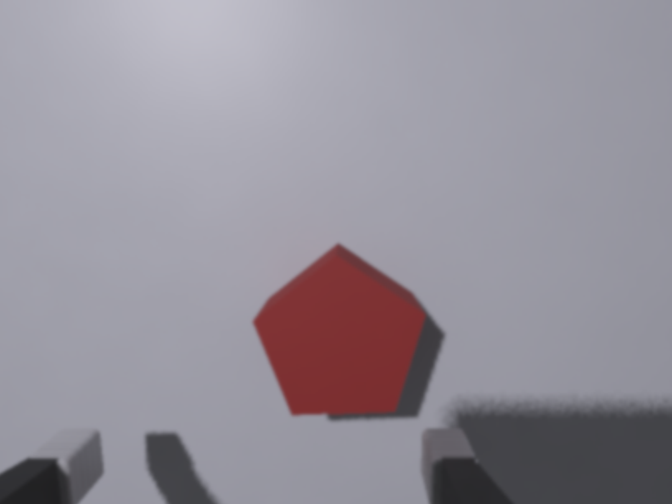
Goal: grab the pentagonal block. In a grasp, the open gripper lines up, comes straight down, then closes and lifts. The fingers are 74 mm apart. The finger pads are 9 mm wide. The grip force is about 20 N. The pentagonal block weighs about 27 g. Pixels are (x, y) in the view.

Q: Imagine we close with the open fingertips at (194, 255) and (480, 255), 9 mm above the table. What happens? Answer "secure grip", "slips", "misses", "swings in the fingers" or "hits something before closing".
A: slips
